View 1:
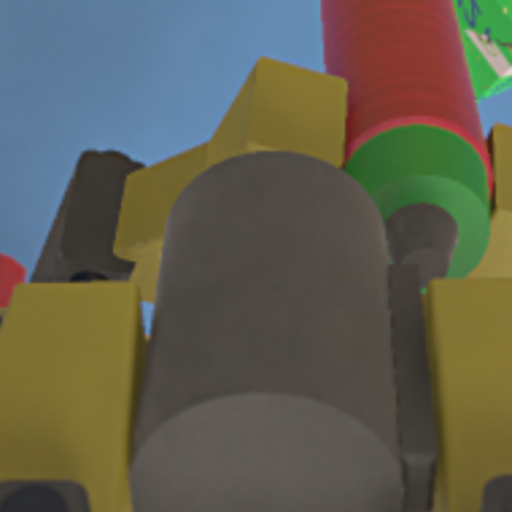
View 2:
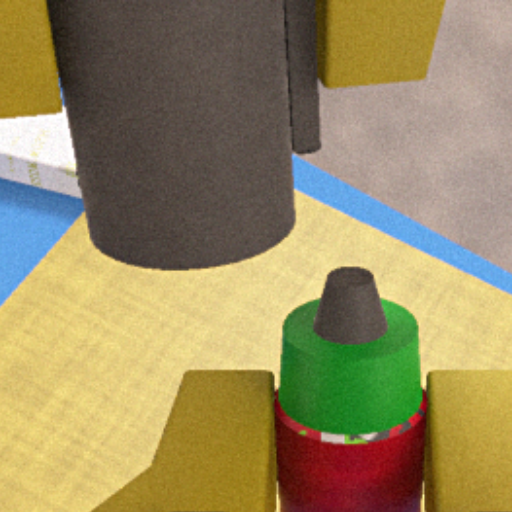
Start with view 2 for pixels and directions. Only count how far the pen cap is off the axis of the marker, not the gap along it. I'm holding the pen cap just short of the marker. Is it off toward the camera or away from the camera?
It's off away from the camera.

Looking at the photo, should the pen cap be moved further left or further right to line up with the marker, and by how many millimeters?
Further right, 14.5 mm

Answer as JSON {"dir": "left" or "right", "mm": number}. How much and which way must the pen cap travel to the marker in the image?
{"dir": "right", "mm": 14.5}

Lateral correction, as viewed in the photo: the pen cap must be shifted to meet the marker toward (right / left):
Right
